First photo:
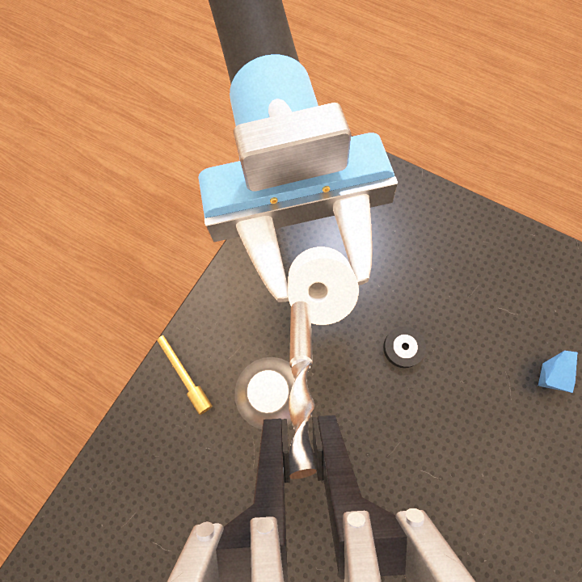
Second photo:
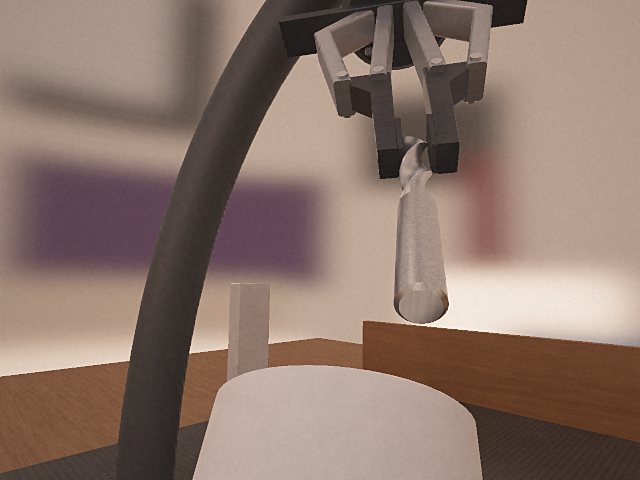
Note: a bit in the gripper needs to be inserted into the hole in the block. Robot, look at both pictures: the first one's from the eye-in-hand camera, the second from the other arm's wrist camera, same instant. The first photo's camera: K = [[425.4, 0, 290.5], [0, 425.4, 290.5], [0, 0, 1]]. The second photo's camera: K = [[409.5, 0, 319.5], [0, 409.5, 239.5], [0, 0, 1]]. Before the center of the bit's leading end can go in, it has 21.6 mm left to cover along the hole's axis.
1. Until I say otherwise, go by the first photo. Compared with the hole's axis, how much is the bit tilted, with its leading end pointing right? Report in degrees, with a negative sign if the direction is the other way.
2

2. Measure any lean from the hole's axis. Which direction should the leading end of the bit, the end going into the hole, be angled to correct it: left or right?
left

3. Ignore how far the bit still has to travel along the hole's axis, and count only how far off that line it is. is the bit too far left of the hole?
yes

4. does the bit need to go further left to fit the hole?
no

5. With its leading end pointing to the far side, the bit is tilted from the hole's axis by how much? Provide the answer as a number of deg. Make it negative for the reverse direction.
-17

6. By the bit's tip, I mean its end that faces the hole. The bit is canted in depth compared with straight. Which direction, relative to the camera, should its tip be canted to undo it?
Away from the camera
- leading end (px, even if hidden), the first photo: (300, 307)
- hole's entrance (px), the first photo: (318, 292)
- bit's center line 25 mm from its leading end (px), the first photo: (300, 340)
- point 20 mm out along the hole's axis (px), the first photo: (320, 304)
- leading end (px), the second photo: (420, 307)
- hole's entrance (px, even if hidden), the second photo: (360, 420)
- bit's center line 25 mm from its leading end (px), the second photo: (418, 238)
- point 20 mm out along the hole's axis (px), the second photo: (365, 311)
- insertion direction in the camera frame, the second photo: [-0.12, 0.75, -0.65]
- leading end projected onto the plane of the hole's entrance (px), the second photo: (426, 427)
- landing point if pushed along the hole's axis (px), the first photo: (300, 294)
